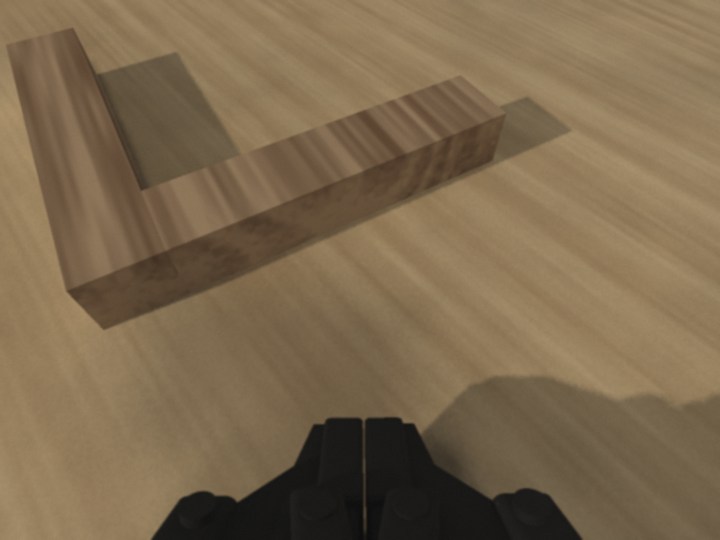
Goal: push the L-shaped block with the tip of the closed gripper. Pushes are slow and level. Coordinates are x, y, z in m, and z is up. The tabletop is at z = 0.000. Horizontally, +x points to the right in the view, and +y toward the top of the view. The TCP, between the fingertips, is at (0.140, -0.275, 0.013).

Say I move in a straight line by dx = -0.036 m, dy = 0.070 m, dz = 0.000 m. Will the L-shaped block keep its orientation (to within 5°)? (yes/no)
yes
